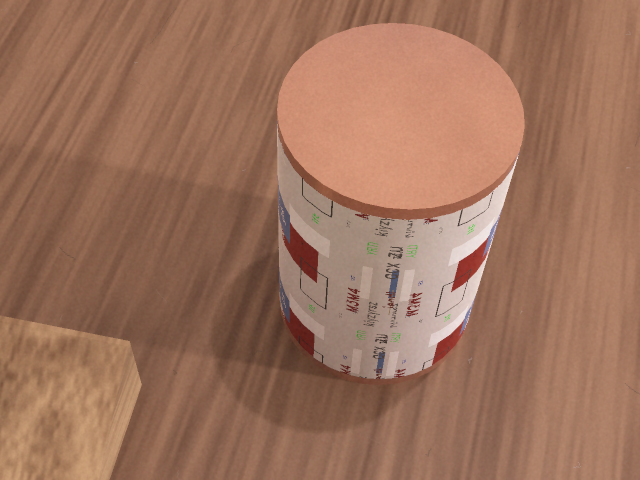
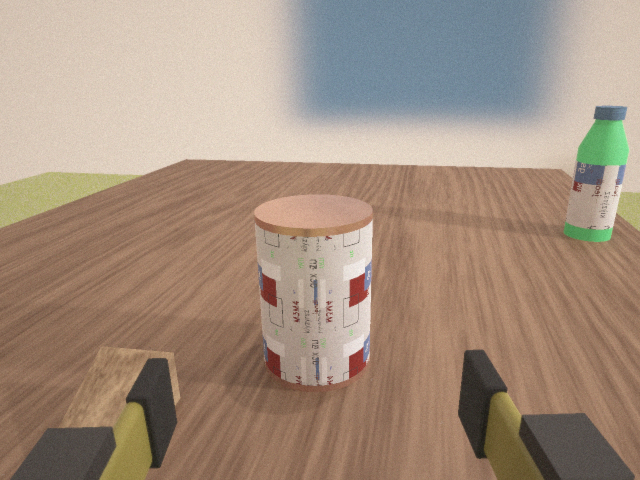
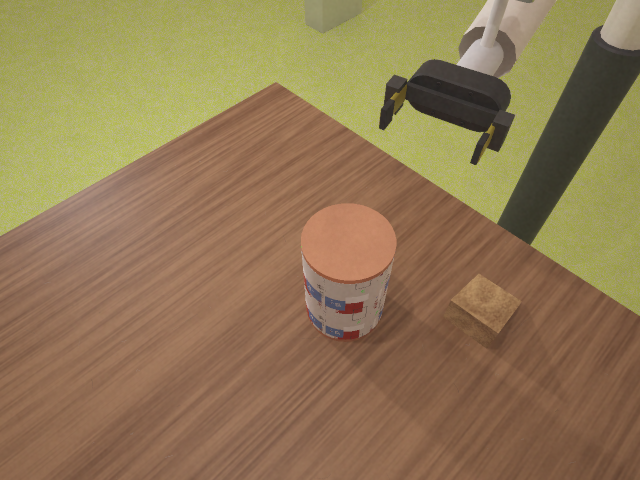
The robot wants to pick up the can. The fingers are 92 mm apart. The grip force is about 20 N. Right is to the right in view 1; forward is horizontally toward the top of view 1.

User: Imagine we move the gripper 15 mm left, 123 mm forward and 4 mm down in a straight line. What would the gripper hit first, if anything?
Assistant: Nothing
